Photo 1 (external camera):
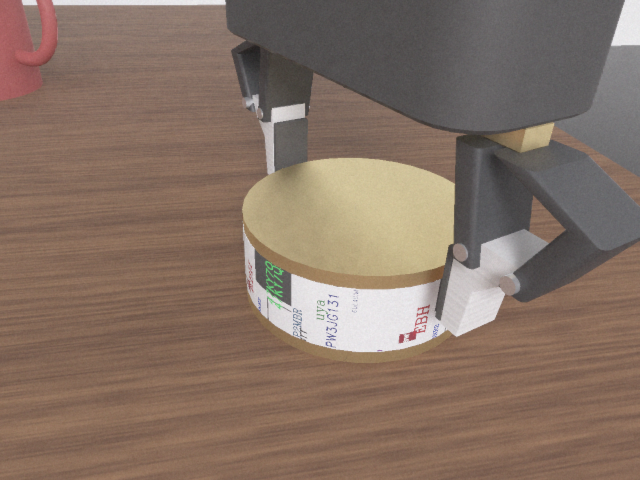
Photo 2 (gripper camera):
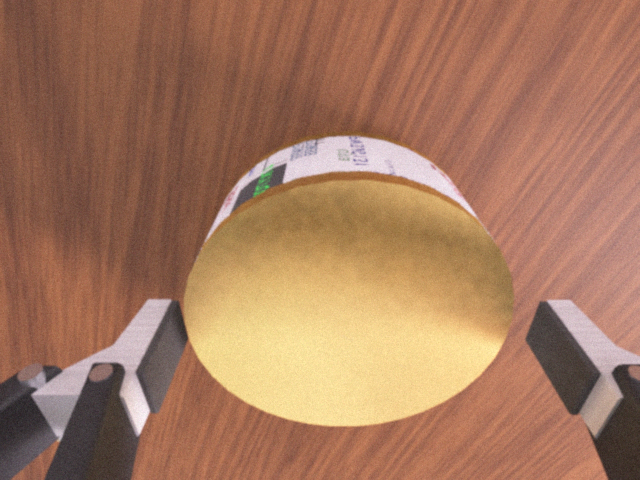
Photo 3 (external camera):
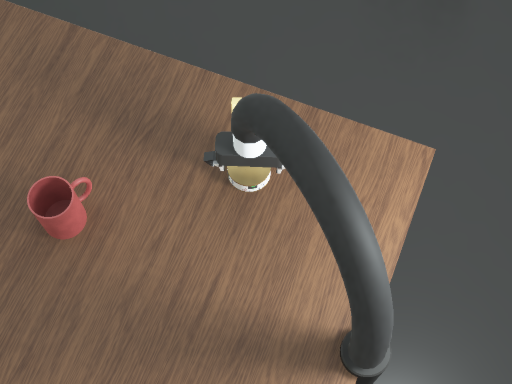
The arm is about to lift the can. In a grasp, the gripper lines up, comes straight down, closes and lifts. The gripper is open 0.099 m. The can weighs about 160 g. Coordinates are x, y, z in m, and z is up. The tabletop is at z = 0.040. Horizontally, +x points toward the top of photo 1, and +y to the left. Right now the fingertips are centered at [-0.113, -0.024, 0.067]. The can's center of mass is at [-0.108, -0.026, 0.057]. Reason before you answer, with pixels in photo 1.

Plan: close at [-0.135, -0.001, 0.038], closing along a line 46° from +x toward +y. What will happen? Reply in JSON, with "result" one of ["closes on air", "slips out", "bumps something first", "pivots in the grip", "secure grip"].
Open fingertips: [206, 272] and [404, 414]
Their height above the table: -0.002 m
Way in: a finger hits the table at [423, 400].
Answer: {"result": "bumps something first"}
